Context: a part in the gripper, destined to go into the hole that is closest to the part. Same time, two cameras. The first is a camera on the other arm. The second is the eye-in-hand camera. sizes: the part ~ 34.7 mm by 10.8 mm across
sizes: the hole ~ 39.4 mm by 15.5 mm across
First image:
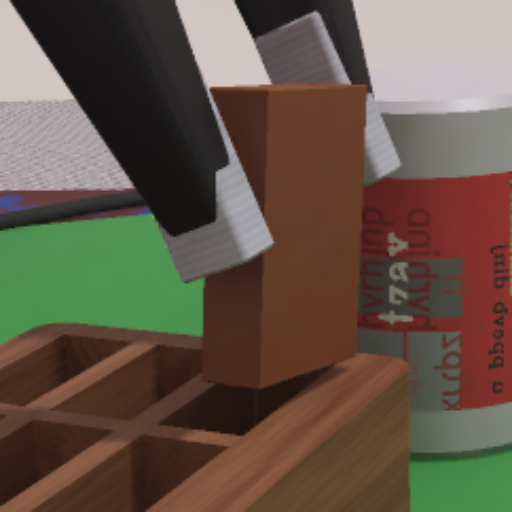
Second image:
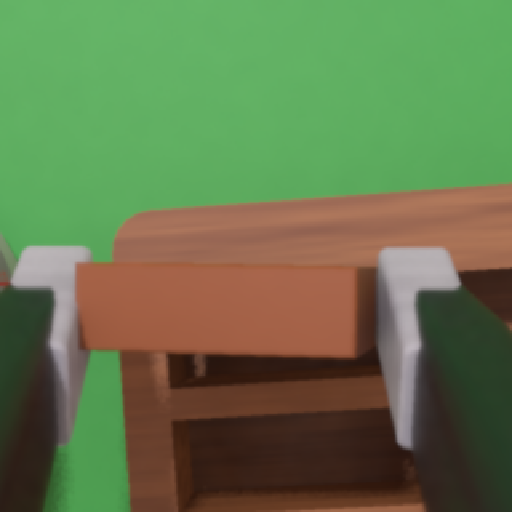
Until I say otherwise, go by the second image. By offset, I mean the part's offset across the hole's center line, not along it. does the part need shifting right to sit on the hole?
yes
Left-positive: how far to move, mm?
-2.0 mm
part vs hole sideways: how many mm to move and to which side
2.0 mm, right
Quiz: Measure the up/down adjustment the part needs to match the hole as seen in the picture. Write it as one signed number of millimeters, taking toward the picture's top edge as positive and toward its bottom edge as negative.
-5.2 mm
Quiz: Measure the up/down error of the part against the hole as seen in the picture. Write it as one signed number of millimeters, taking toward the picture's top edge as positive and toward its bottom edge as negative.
+5.2 mm
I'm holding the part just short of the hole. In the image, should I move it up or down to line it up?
down
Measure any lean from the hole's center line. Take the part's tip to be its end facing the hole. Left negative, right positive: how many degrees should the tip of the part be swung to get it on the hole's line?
-7°
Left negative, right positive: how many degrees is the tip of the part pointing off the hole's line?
7°
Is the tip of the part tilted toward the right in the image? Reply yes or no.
yes
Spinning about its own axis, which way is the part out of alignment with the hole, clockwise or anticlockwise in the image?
It's out clockwise.
